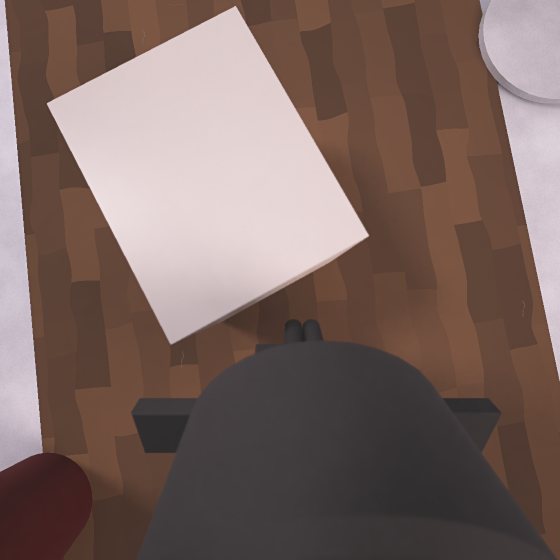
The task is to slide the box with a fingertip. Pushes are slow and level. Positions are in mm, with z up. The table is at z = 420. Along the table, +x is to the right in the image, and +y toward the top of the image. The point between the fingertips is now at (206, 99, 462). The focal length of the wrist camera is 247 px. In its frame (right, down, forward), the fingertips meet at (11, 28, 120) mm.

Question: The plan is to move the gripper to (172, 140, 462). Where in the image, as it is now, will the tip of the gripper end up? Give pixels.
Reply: (232, 251)

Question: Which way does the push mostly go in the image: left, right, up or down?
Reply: up

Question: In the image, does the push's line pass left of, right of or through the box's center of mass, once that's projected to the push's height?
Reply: Left of it

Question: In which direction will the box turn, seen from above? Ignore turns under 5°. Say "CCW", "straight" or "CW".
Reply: CW

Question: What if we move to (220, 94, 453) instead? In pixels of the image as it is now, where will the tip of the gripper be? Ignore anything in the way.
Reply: (327, 343)

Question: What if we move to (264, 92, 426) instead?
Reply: (388, 336)

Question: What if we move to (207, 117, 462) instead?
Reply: (302, 299)
